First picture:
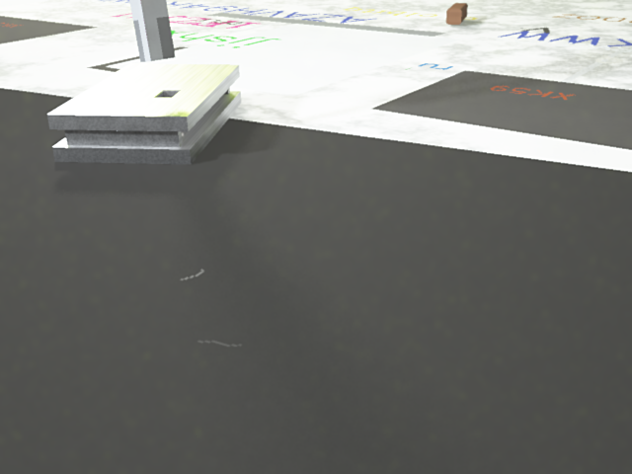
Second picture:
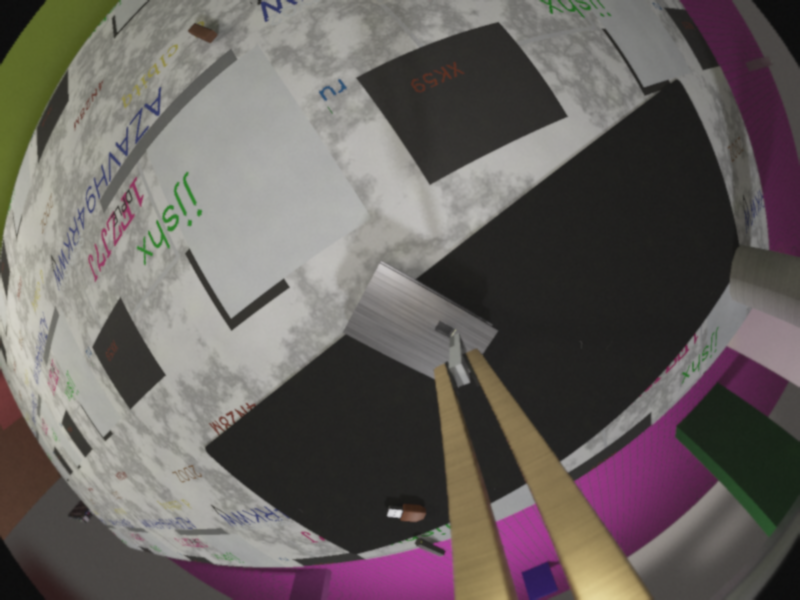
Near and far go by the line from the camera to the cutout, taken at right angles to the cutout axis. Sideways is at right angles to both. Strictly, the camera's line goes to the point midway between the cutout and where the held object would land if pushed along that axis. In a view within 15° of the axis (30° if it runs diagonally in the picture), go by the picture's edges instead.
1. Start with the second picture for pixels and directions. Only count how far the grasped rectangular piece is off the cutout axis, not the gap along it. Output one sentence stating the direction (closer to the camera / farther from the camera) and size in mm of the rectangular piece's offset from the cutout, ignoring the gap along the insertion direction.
The rectangular piece is 5 mm farther from the camera.
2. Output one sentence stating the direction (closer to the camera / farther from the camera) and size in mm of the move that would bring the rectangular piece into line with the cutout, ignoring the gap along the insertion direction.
Move it 5 mm closer to the camera.
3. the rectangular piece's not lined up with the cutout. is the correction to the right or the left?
to the left
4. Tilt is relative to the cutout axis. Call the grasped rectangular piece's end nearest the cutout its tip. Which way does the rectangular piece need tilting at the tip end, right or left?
Left
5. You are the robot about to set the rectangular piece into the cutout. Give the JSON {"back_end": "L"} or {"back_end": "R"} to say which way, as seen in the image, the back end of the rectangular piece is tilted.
{"back_end": "L"}
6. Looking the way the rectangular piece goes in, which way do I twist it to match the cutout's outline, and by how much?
Counterclockwise, 33°
